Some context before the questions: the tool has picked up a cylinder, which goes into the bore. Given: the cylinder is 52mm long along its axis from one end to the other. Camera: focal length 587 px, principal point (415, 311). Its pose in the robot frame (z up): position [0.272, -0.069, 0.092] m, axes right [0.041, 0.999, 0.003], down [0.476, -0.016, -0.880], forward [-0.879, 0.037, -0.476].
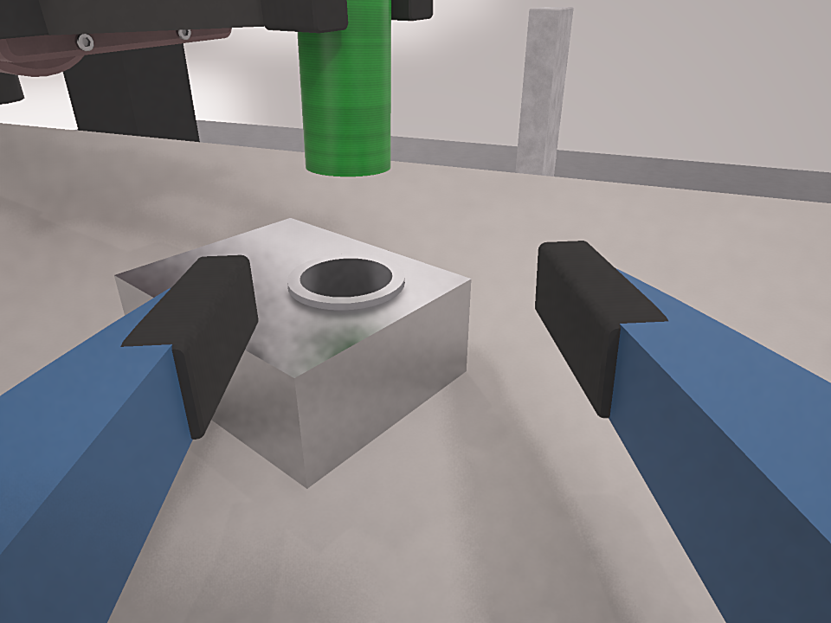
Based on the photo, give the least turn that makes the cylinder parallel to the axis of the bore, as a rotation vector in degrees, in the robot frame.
[1, 2, 0]

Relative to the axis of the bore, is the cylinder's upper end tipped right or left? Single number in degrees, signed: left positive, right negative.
-1

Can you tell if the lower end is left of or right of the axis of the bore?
right

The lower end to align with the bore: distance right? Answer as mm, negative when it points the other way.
-2.0

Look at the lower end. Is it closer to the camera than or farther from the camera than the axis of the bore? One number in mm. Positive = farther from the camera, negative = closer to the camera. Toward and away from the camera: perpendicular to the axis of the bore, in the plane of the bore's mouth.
+18.0

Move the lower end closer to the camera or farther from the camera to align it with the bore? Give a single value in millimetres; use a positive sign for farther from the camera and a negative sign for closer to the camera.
-18.0

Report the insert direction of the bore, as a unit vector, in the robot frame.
[0.00, 0.00, -1.00]

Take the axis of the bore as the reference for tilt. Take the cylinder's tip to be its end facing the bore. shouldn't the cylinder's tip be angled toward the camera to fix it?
no

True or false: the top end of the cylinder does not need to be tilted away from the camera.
True

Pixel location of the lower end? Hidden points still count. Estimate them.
(348, 166)

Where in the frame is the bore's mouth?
(346, 276)

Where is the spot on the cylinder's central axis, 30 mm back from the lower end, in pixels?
(344, 38)

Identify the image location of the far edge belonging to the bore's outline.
(345, 258)

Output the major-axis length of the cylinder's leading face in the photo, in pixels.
85 px

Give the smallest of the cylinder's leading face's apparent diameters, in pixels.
19 px

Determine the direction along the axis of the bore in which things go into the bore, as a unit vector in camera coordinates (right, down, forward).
[0.00, 0.88, 0.48]

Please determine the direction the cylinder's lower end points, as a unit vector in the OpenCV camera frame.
[-0.02, 0.90, 0.44]

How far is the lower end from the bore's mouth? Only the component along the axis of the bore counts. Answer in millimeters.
22.8 mm

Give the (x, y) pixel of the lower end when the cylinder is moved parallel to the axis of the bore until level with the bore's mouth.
(352, 248)
